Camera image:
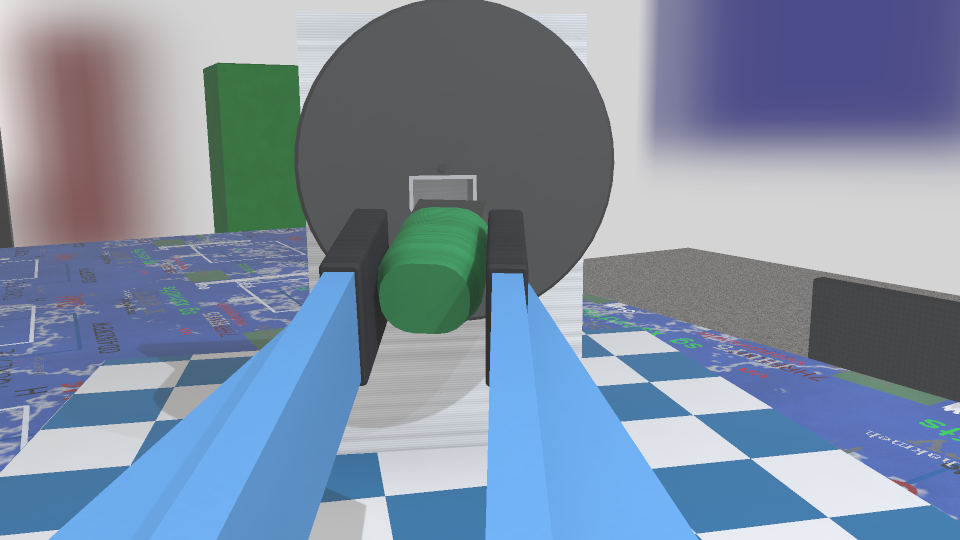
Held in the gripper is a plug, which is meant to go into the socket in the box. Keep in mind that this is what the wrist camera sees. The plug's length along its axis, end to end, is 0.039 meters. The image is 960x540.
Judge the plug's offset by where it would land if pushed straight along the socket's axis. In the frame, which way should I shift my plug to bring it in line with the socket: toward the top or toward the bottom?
top

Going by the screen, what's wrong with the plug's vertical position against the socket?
It's low

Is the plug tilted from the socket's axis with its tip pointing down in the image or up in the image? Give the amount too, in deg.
11° up

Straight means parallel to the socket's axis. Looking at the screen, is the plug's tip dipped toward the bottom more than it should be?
No

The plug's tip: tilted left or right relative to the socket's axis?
right

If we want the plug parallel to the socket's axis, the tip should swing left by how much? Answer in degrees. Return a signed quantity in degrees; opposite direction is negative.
+12

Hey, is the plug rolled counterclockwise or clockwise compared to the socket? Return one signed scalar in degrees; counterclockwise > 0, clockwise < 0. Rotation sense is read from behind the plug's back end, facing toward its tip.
0

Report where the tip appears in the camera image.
[453, 224]

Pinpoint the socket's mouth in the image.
[443, 202]

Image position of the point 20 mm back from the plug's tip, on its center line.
[440, 258]

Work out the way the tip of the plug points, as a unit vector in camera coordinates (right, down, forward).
[0.09, -0.36, 0.93]

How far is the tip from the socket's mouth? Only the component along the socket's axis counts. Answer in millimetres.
Can't tell exactly from nearly end-on: probably 17 to 37 mm. A side view would help.

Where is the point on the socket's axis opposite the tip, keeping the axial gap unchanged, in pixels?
[453, 214]

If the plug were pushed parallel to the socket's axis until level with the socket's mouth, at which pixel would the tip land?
[443, 211]
